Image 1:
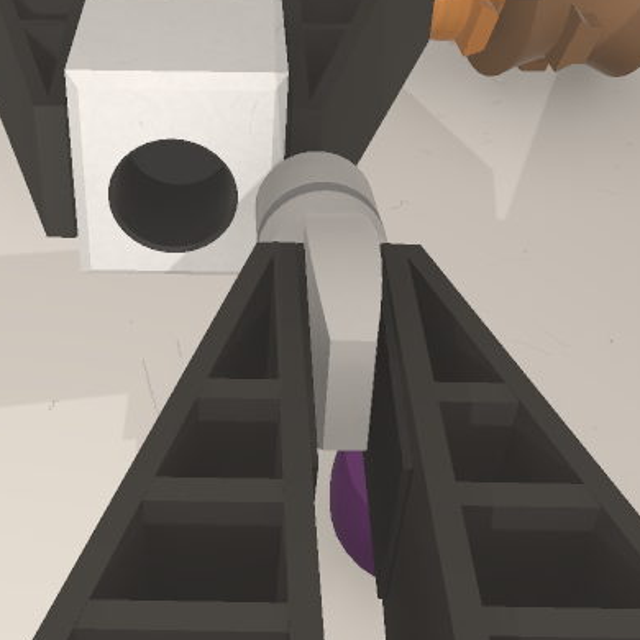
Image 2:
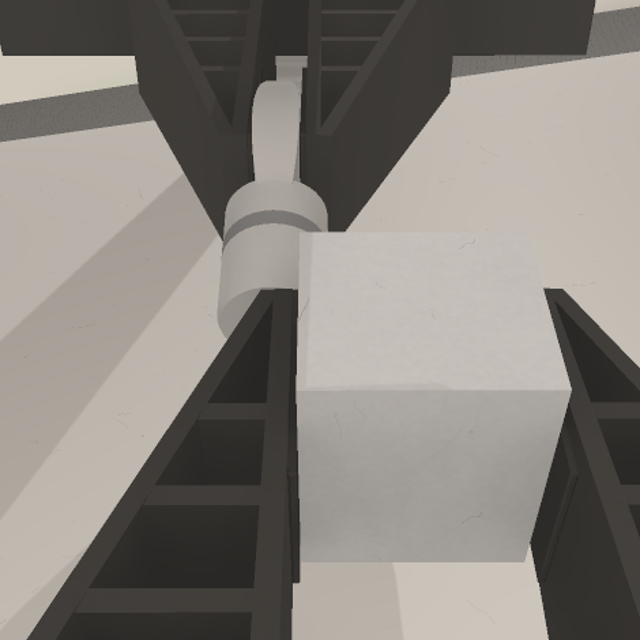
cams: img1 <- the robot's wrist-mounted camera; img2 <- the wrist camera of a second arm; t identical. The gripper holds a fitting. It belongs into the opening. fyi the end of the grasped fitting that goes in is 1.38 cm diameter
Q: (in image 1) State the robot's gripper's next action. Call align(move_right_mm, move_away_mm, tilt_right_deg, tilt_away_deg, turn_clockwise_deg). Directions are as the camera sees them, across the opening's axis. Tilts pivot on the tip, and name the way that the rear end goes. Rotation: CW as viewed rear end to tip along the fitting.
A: align(-16.5, -0.8, -1, 8, 0)
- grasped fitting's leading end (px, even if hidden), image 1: [313, 206]
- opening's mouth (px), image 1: [173, 198]
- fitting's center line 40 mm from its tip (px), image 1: [346, 383]
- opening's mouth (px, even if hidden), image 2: [408, 328]
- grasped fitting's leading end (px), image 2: [273, 323]
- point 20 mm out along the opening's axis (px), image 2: [398, 232]
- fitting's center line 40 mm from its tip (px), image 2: [279, 121]
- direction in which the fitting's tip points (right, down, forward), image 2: [0.00, 0.80, -0.60]
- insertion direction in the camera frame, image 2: [0.00, 0.71, -0.71]
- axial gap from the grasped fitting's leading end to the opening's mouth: 1 mm
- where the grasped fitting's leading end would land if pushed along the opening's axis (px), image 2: [272, 329]
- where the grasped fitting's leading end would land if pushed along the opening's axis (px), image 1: [313, 201]
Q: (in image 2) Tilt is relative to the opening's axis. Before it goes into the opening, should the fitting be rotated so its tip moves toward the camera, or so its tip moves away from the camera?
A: It should be rotated so its tip moves toward the camera.
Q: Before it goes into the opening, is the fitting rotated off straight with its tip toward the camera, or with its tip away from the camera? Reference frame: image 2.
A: It's rotated with its tip away from the camera.
